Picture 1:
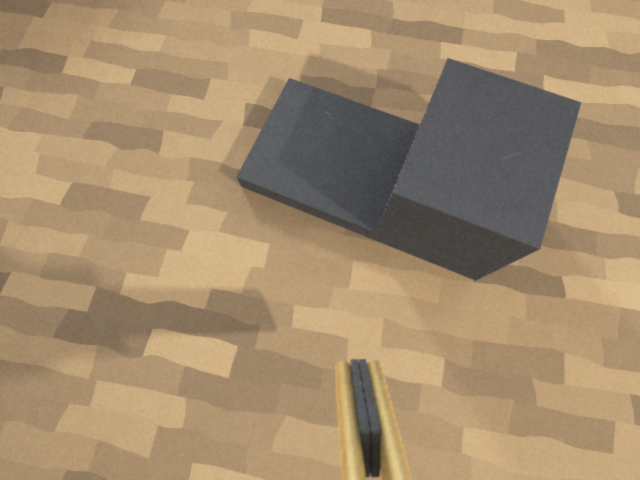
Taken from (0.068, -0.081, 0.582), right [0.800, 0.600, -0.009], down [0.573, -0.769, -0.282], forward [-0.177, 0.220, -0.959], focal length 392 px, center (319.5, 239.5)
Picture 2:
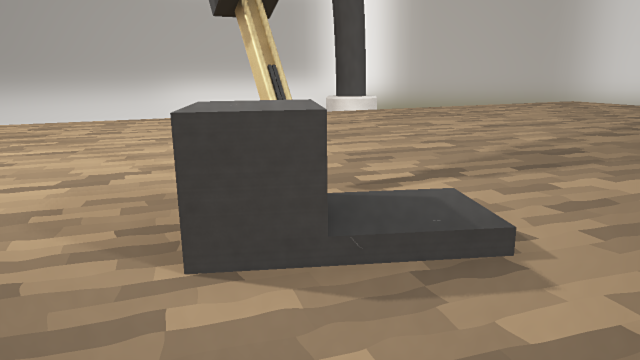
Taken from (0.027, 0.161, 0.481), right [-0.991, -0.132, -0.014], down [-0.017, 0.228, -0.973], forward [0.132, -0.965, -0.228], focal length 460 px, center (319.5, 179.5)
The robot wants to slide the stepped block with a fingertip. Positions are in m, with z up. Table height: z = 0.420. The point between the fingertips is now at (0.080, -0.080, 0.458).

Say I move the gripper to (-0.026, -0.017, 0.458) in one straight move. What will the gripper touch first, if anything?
Nothing

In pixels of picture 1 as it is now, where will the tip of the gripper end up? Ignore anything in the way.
(228, 61)

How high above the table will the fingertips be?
0.038 m
